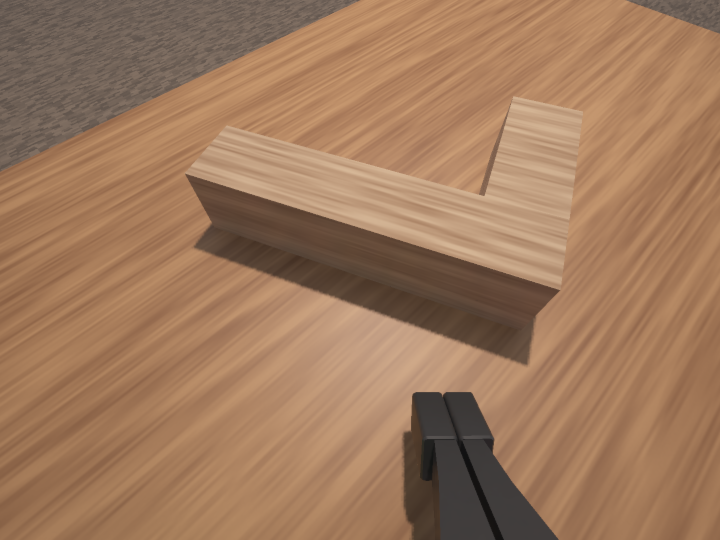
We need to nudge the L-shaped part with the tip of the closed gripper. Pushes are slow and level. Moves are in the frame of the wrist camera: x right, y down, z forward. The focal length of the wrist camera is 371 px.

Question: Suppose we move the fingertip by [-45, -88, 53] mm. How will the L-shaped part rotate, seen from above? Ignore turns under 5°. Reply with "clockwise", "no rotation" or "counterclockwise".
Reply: clockwise

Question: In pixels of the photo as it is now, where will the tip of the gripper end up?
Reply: [316, 170]

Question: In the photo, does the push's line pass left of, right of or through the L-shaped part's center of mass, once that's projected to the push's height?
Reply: Left of it

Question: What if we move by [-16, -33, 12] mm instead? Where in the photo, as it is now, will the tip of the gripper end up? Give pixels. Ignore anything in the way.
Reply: [386, 300]
